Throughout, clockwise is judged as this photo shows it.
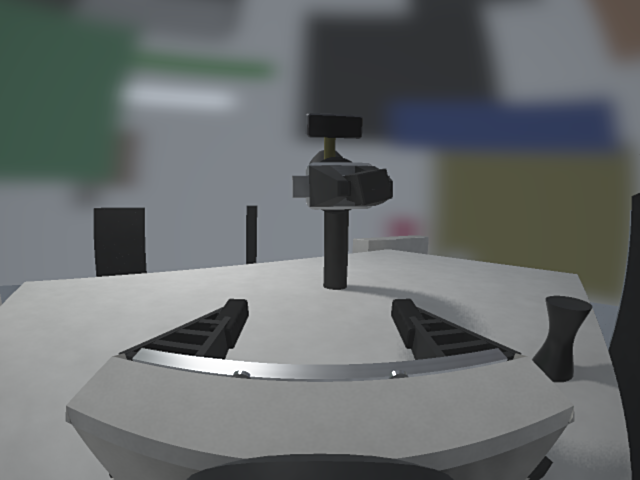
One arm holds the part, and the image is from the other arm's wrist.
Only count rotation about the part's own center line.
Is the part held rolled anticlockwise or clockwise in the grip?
anticlockwise
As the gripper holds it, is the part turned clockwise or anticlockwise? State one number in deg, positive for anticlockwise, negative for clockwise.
13
